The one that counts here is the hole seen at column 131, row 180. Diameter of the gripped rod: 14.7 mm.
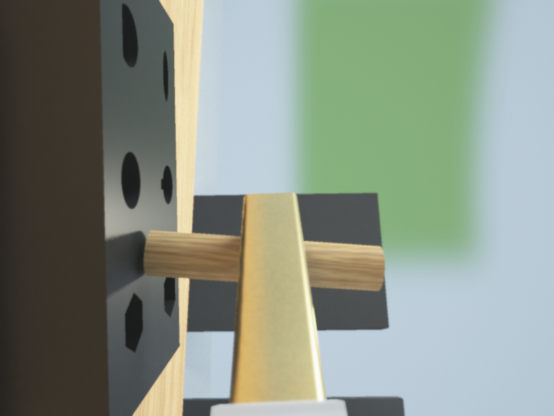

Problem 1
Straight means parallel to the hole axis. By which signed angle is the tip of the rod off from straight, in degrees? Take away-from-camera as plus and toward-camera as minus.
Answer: -4°
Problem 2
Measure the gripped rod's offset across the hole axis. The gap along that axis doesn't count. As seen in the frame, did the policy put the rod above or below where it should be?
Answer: Below
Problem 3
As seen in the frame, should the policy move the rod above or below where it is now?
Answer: Above
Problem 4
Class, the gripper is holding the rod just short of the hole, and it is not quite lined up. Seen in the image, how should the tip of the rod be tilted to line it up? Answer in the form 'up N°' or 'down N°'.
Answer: down 5°
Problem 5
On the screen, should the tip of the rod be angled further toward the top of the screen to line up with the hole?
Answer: No
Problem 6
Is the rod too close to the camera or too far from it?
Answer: Too far
